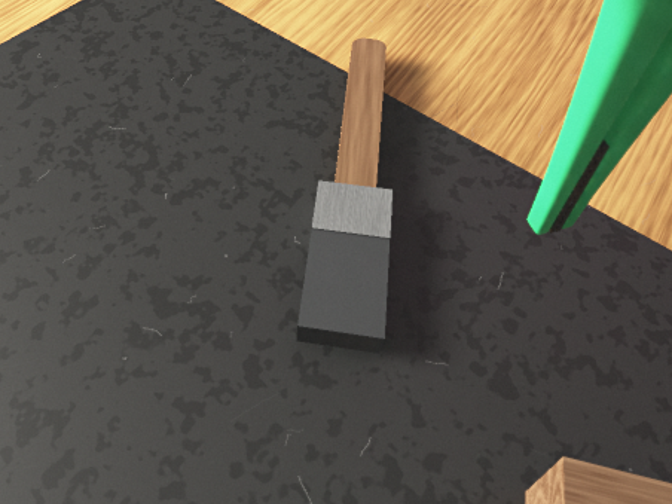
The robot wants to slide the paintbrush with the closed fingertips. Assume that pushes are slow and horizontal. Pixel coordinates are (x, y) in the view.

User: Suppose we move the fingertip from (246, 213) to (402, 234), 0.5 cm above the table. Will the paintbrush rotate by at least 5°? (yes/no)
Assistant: yes
